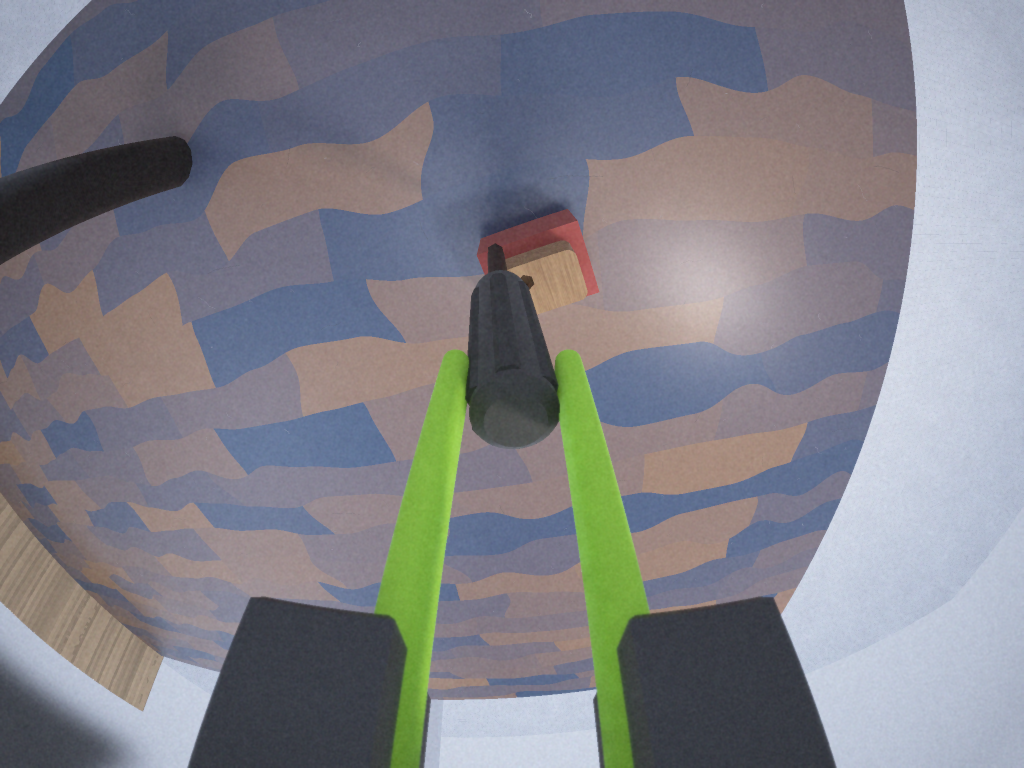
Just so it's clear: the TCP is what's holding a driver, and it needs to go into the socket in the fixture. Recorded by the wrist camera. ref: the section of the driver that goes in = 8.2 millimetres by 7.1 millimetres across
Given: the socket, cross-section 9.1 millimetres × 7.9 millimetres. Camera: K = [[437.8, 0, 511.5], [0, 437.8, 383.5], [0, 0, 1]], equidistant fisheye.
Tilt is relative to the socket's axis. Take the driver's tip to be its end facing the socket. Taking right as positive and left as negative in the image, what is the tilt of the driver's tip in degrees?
-3°
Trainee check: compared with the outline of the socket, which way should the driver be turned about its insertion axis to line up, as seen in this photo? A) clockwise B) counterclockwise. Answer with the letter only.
B
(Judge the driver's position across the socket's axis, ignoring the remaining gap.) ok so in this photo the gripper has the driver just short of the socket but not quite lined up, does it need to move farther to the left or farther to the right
farther to the right
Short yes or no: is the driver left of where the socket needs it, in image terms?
Yes
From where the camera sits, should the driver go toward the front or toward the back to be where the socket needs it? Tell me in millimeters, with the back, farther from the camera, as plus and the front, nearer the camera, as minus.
+18.2 mm
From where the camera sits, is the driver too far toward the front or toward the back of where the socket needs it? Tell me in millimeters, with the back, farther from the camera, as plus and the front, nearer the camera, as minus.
-18.2 mm
